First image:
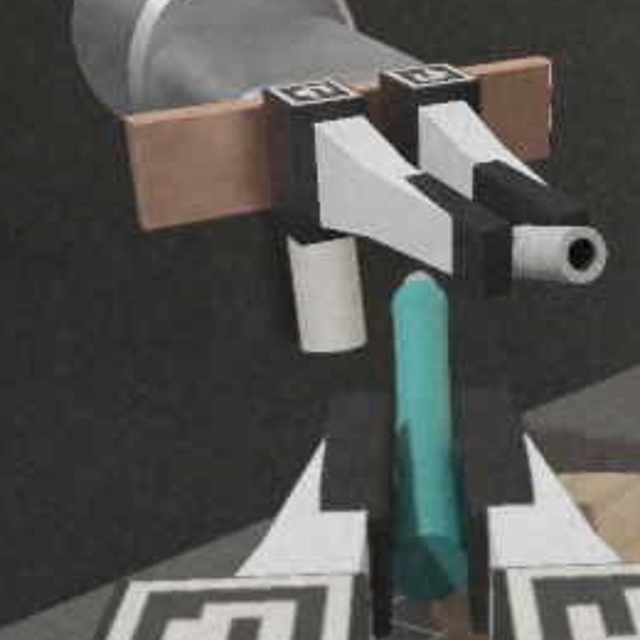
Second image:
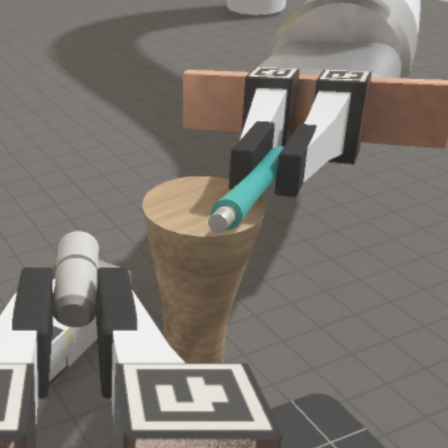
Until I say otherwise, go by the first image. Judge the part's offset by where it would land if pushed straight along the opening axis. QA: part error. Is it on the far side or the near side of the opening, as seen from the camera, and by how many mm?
Near side, 32.8 mm
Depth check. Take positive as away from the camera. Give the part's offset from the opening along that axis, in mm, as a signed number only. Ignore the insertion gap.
-32.8
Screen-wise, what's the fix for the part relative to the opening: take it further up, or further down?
Take it further up on the screen.
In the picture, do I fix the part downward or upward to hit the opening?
Fix it upward in the picture.
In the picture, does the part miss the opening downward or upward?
It misses downward in the picture.
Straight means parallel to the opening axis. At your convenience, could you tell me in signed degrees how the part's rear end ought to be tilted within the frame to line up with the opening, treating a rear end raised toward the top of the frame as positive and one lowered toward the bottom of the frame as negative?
+20°
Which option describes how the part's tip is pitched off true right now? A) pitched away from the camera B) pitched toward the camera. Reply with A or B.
A
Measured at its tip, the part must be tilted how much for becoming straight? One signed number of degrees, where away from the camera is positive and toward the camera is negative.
-20°
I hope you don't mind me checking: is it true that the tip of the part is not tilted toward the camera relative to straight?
Yes
